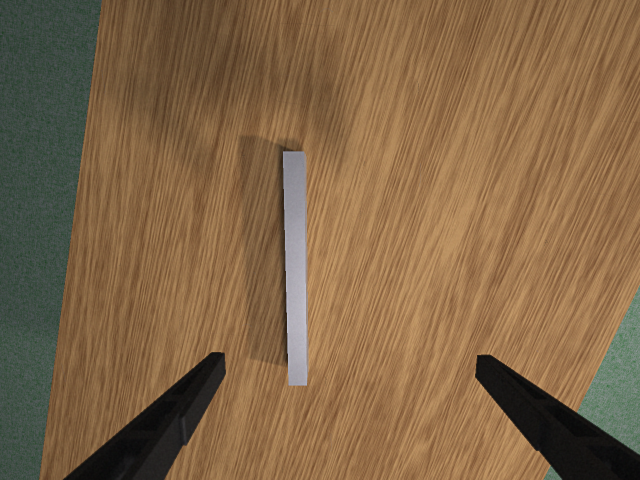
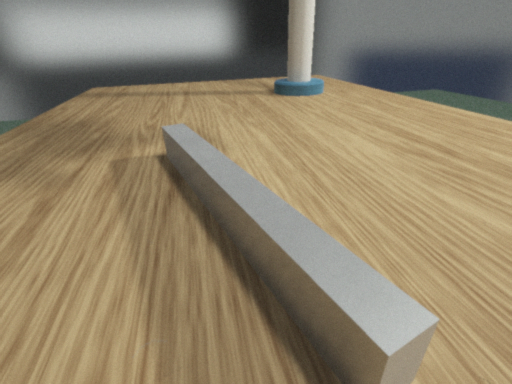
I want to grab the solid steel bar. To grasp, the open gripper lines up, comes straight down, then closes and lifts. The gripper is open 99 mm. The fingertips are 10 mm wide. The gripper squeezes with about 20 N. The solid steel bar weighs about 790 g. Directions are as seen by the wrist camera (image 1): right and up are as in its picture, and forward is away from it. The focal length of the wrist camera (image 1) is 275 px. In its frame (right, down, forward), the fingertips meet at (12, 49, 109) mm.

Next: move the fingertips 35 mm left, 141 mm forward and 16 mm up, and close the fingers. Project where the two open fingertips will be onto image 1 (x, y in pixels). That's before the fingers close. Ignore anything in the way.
(240, 276) and (348, 277)

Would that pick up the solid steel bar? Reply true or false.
true

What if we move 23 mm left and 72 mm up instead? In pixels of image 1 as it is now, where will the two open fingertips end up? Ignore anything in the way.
(168, 182) and (417, 182)

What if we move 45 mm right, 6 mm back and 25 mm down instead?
(338, 437) and (605, 441)
